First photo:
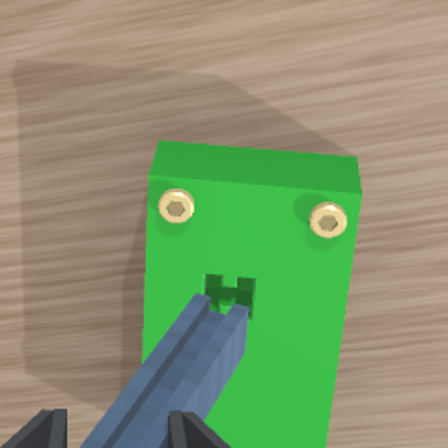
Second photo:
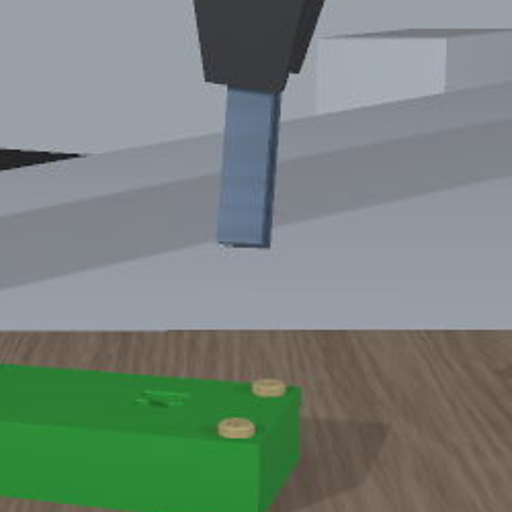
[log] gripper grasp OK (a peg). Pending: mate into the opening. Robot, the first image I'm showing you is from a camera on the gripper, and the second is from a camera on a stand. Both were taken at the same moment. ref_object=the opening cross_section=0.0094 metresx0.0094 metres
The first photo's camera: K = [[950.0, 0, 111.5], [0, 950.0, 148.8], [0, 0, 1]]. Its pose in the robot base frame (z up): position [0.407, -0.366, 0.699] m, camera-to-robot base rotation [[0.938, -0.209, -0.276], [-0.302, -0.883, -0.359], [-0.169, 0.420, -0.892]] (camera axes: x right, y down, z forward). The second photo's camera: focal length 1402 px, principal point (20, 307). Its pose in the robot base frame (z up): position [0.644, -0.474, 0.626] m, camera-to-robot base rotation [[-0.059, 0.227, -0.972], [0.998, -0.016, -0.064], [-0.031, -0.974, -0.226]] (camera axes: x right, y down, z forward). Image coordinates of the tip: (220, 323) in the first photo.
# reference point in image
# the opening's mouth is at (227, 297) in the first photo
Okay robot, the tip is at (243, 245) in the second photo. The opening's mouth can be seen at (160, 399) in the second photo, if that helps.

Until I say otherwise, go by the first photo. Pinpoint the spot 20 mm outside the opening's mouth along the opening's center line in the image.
(220, 361)

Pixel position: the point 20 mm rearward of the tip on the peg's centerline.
(169, 398)

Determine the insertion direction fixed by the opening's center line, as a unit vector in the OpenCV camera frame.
[0.17, -0.42, 0.89]

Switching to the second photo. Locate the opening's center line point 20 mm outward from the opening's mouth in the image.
(159, 302)

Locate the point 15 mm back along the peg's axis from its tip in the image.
(249, 168)

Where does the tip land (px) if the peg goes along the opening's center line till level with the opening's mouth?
(242, 405)

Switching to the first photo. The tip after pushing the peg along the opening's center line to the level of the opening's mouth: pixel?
(232, 222)

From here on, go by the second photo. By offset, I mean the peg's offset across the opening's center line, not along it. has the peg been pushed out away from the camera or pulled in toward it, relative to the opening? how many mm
pulled in toward the camera, 4 mm

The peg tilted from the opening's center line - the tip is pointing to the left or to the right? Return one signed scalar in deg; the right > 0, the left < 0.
-4

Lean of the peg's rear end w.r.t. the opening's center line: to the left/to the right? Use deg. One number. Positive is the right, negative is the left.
4

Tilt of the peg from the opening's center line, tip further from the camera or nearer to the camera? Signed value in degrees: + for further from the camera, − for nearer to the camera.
-16

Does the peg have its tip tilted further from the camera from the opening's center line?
No
